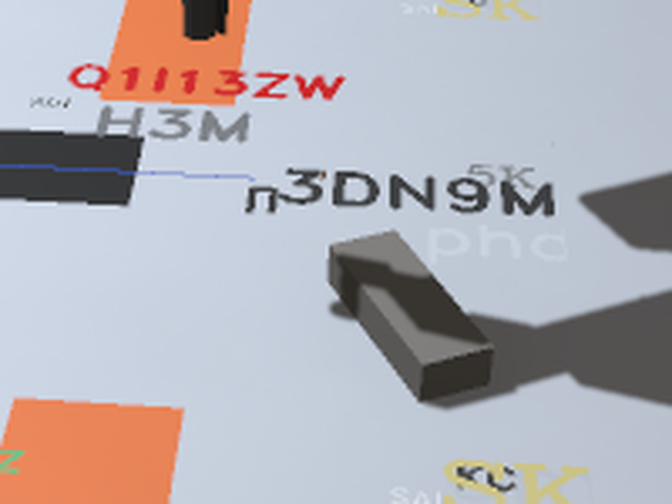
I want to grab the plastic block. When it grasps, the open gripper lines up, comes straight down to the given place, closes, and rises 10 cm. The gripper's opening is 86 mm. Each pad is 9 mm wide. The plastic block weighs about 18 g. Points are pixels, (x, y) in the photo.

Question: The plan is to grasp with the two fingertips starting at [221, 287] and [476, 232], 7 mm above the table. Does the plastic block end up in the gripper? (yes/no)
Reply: yes
